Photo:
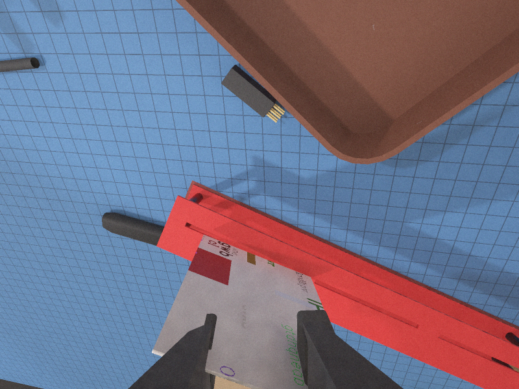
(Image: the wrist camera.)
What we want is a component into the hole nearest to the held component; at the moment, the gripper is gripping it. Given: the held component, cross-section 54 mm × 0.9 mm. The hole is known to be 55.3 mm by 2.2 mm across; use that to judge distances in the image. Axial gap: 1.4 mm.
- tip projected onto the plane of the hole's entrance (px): x=257, y=255
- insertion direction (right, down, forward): [0.02, -0.18, 0.98]

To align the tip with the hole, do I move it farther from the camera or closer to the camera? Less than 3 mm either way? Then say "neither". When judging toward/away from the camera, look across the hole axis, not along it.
neither
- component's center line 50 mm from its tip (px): x=260, y=311
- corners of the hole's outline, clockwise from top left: x=186, y=222, x=294, y=269, x=292, y=273, x=184, y=226

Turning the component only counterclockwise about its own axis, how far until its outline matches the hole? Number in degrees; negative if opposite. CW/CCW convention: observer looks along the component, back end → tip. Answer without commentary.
-1

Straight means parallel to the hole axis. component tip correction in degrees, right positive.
3

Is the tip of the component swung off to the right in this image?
No.

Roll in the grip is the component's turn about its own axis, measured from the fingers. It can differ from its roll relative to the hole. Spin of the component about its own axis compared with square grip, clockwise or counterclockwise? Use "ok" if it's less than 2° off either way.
clockwise
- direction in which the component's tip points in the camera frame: [-0.03, -0.18, 0.98]
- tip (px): x=257, y=256
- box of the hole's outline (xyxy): [184, 222, 294, 273]
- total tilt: 3°
